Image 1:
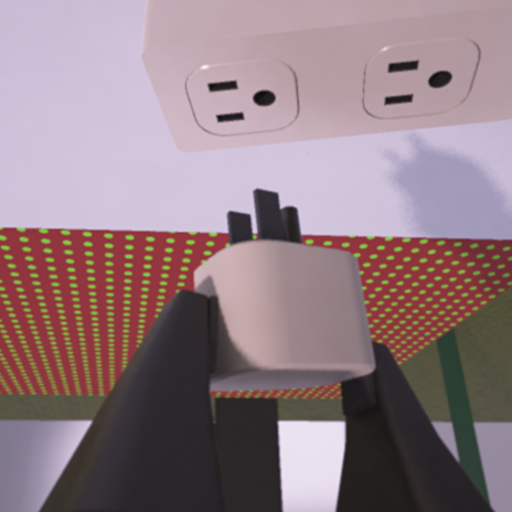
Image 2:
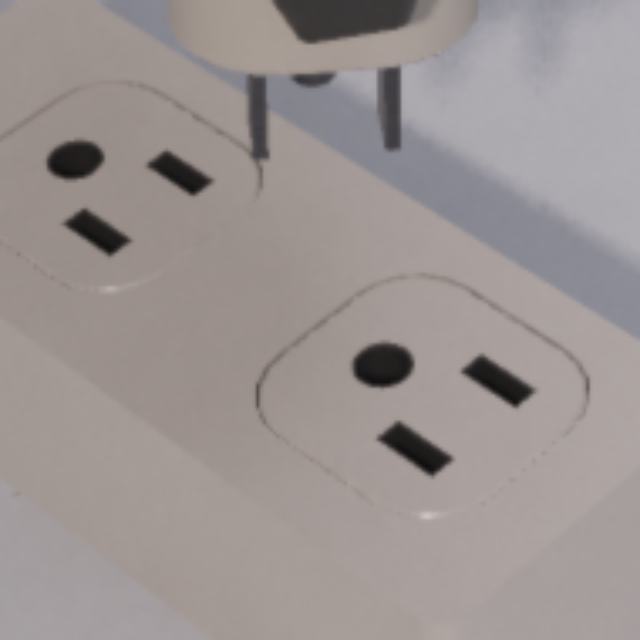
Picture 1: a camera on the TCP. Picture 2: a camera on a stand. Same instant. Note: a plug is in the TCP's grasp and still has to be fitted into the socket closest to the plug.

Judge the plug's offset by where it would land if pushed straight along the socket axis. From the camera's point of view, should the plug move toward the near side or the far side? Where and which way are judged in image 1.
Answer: Toward the far side.
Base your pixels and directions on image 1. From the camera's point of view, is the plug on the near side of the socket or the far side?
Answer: The near side.
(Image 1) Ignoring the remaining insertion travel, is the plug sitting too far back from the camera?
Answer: No.
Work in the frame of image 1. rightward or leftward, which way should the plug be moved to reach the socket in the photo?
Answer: leftward
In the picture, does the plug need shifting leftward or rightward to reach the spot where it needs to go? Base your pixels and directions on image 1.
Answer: It needs shifting leftward.
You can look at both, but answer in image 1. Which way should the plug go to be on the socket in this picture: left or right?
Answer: left
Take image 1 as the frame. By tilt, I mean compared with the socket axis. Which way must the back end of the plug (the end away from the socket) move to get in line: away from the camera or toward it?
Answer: Toward it
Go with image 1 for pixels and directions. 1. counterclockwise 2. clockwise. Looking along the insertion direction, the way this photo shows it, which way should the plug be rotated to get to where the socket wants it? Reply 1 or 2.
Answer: 1
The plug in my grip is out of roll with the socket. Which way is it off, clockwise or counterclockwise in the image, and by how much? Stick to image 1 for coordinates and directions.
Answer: Clockwise, by 38°.
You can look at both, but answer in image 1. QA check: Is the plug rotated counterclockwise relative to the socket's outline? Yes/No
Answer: No
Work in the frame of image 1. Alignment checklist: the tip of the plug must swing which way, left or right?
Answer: right
